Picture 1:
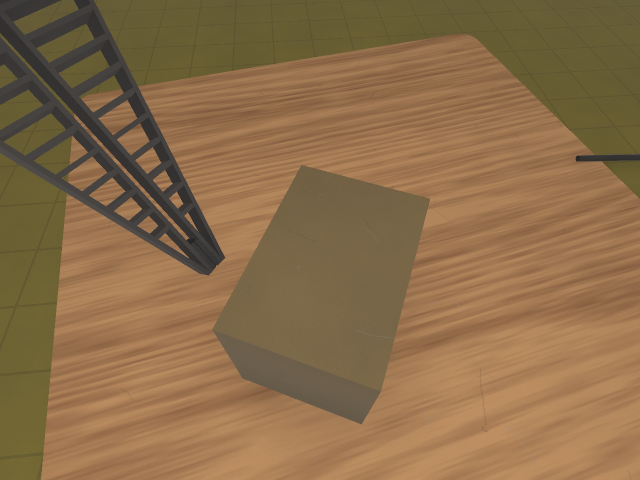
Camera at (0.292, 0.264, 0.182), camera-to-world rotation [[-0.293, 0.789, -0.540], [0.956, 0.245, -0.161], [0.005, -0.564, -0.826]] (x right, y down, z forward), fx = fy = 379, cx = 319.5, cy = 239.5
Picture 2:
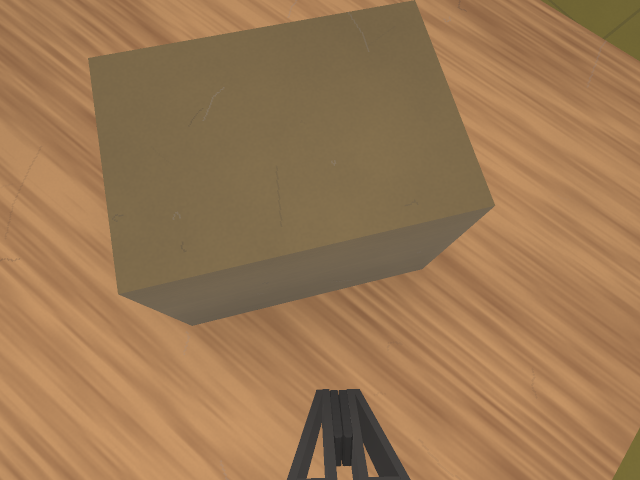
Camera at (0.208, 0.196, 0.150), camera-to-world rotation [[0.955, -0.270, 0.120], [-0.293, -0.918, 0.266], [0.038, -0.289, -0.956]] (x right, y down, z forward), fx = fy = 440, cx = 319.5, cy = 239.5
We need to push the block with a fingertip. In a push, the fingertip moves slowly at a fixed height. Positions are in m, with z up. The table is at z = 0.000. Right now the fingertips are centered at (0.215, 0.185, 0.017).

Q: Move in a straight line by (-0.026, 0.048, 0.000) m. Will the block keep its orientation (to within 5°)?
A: No

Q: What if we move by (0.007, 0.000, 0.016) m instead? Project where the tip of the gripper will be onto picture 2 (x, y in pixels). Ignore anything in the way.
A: (368, 399)

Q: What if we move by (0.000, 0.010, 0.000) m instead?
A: (327, 369)

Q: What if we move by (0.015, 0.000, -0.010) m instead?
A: (380, 386)

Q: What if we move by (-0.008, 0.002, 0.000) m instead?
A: (309, 403)

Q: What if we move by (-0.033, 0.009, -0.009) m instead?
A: (221, 406)

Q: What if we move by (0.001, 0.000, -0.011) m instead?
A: (336, 400)
